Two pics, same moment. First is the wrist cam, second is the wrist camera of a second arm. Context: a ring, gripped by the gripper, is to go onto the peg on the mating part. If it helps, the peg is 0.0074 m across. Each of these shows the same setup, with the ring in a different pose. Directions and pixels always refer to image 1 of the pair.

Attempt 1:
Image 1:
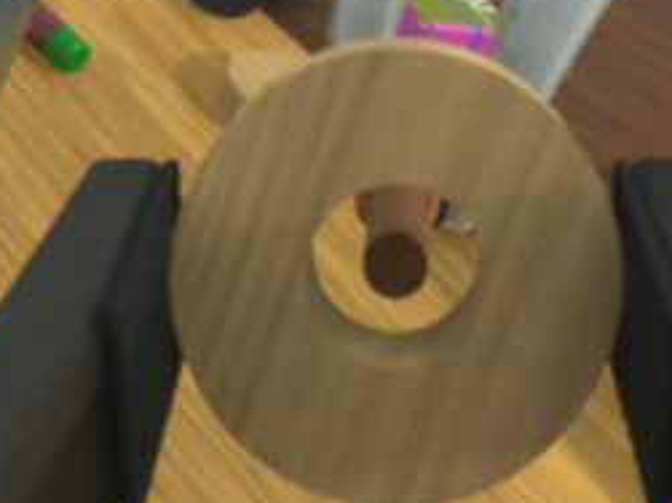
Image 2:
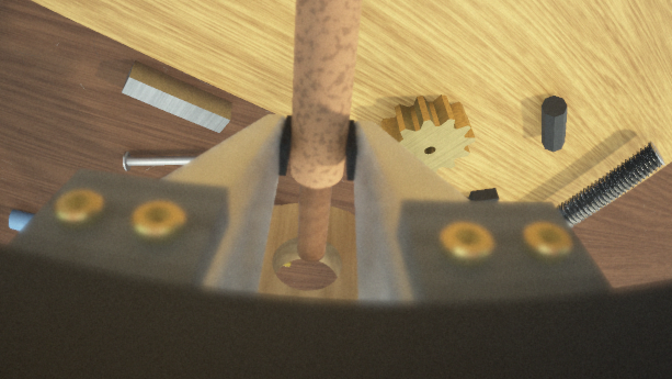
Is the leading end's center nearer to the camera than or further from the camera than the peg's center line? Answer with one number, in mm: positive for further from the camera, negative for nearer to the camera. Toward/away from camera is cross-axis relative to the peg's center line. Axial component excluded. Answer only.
-2.6
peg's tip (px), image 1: [395, 265]
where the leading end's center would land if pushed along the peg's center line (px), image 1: [396, 241]
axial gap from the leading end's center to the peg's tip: 1.6 mm

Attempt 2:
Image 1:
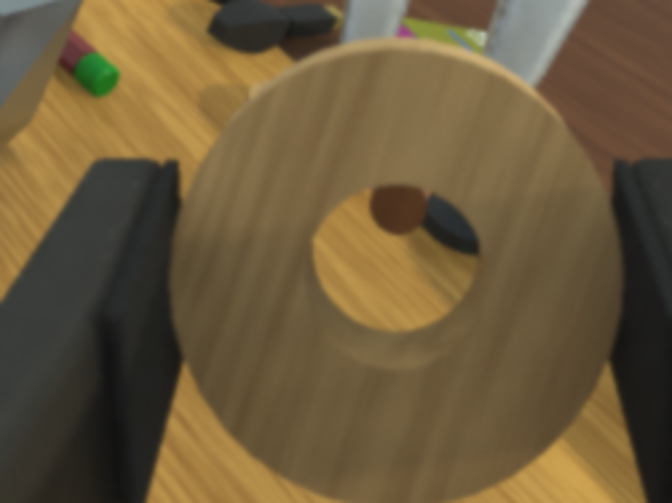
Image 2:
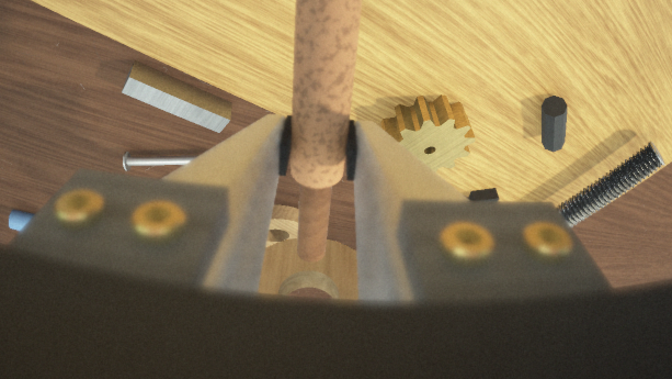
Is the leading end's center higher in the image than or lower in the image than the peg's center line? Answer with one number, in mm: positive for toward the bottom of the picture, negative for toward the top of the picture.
0.0
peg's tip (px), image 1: [398, 205]
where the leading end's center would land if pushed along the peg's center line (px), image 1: [399, 205]
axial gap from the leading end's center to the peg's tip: 21.2 mm

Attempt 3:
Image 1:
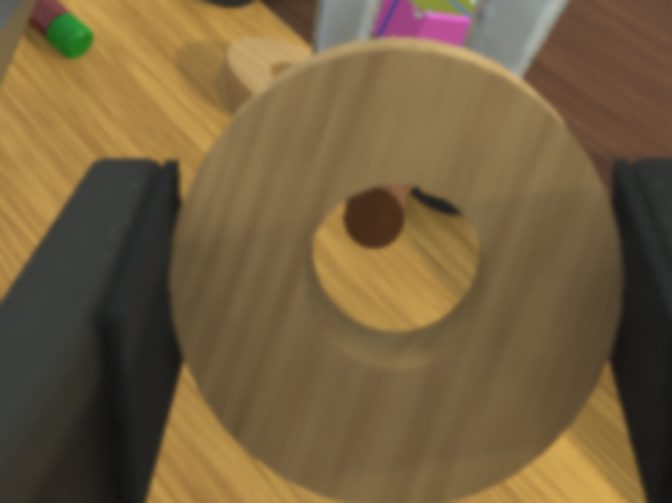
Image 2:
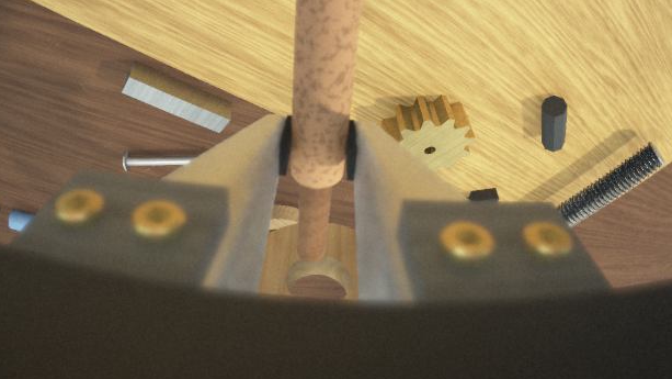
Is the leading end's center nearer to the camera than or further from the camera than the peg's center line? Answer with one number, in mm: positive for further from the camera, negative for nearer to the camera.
-0.3
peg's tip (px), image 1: [373, 218]
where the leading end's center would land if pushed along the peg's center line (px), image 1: [397, 217]
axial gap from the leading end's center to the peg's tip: 11.2 mm
